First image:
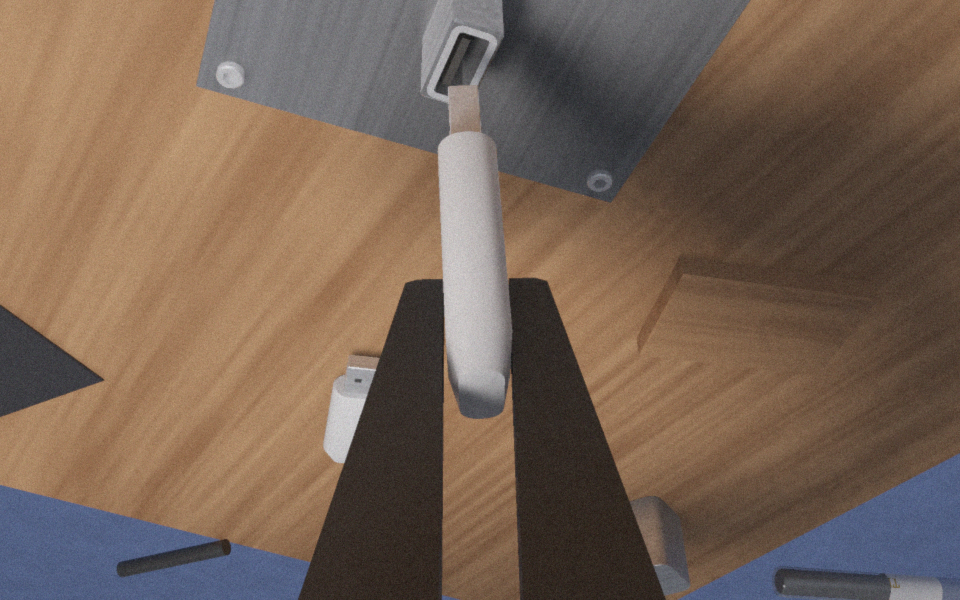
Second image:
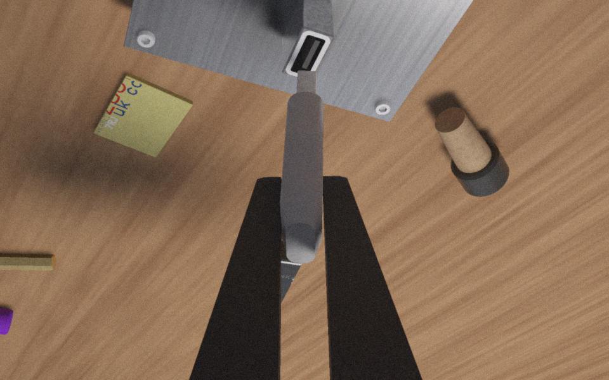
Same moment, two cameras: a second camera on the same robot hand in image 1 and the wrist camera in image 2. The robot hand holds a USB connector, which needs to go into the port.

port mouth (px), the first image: (461, 66)
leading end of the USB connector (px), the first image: (463, 113)
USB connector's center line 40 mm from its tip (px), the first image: (477, 332)
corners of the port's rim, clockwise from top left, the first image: (459, 31), (490, 41), (462, 100), (432, 91)
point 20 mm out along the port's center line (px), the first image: (461, 150)
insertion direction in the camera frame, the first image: [-0.01, -0.77, 0.64]
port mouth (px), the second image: (307, 55)
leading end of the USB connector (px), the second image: (307, 90)
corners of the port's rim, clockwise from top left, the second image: (307, 34), (326, 40), (307, 76), (289, 70)
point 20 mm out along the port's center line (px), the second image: (308, 108)
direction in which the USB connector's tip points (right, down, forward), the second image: [0.03, -0.72, 0.70]
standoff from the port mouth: 12.5 mm
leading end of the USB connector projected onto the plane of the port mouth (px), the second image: (306, 58)
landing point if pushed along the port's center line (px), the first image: (463, 62)

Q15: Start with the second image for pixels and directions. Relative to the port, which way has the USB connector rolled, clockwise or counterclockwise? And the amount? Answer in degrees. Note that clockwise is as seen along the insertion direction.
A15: counterclockwise, 22°

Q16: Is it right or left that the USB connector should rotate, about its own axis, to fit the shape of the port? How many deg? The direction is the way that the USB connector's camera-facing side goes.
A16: right, 22°

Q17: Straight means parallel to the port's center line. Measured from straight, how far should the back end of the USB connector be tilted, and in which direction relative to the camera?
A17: 5°, away from the camera

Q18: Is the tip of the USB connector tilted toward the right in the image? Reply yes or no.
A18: yes

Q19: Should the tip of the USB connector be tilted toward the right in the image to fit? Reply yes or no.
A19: no

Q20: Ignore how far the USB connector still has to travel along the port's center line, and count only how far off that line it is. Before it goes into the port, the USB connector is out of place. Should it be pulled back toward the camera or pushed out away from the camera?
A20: Pulled back

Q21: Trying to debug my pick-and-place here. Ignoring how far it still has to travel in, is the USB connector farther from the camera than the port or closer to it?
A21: Farther

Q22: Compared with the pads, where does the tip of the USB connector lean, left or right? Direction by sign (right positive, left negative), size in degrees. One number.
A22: 2

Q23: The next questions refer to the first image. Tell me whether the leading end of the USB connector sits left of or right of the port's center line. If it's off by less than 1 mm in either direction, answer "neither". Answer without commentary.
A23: neither
